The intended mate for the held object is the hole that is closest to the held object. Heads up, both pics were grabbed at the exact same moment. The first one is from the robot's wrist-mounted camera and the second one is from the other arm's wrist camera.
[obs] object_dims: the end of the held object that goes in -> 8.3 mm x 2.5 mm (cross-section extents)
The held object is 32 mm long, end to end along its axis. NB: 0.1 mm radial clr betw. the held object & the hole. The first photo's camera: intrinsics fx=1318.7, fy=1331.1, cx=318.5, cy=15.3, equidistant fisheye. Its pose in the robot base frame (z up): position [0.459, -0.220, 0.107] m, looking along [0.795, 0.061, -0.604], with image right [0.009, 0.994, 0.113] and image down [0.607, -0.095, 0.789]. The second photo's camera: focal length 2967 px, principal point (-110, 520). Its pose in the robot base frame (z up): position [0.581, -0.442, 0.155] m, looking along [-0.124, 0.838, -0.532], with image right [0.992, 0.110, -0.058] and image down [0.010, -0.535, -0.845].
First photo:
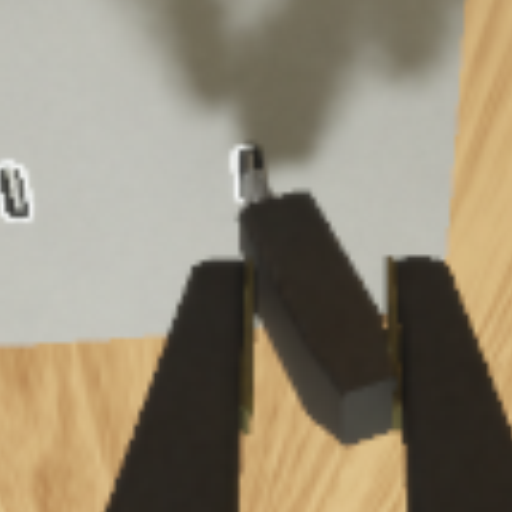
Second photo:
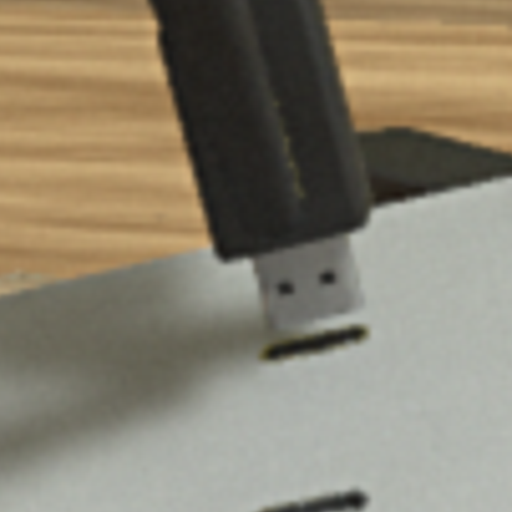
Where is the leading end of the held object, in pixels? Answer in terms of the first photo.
(252, 196)
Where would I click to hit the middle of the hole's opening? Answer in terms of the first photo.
(250, 174)
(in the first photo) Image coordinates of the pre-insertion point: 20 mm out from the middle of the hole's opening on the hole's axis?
(265, 313)
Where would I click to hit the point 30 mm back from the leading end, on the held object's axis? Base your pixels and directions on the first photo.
(361, 398)
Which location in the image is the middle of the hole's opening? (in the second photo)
(314, 344)
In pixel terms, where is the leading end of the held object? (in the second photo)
(318, 317)
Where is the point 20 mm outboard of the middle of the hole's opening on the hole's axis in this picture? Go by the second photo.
(253, 134)
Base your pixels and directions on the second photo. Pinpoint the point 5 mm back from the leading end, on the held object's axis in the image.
(302, 260)
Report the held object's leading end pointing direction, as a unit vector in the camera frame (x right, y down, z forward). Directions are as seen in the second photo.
[0.28, 0.93, 0.23]
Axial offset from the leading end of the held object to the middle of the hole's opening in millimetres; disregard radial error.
2.4 mm
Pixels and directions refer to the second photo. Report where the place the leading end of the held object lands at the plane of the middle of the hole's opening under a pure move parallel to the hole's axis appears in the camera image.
(325, 341)
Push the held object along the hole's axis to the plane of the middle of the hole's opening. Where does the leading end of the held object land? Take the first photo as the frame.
(250, 180)
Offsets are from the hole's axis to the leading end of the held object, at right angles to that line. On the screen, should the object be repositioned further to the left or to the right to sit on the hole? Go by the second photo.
It should be repositioned further to the left.
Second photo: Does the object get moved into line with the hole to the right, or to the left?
left
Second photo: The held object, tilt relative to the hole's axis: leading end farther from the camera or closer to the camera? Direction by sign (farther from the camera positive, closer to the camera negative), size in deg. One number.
-16
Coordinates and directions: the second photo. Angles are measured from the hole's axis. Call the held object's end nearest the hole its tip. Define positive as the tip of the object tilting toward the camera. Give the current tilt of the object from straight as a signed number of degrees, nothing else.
16
